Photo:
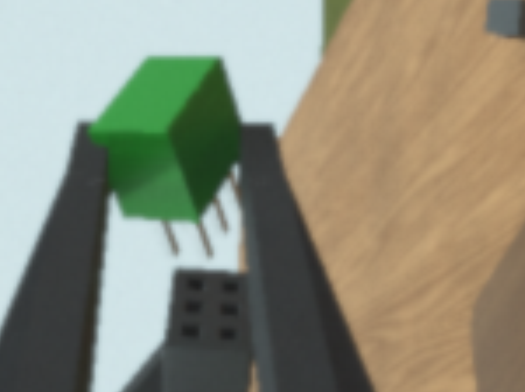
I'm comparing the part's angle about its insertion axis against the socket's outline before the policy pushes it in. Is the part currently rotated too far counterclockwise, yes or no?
No.
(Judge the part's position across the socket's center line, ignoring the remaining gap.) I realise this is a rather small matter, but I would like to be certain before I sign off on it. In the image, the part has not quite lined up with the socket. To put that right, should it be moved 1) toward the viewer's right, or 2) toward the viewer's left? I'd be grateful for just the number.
1
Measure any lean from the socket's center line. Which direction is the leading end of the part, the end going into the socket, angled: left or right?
right
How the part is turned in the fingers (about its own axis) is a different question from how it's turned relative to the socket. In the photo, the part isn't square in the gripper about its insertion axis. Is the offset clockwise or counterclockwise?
Clockwise
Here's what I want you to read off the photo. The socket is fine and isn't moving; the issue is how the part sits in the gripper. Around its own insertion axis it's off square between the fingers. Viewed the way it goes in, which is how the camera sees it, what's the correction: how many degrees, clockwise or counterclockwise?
26 degrees counterclockwise
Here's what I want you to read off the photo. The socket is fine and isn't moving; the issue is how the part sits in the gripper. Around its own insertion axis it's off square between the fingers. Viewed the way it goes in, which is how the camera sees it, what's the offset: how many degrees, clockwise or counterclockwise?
26 degrees clockwise
